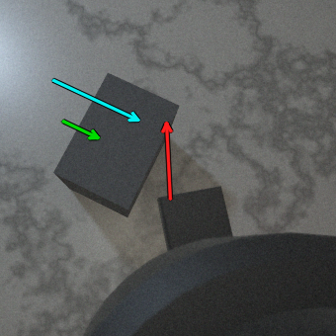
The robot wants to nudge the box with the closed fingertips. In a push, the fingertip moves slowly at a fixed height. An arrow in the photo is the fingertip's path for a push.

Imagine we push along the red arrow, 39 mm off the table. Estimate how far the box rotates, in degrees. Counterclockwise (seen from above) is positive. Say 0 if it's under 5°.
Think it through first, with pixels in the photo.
The push goes from (170, 198) to (166, 123).
In the photo, it goes mostly up.
The center of mass is at (118, 151).
The push's line passes right of the center of mass.
Pushing up, right of the center of mass, turns it counterclockwise.
Answer: 15
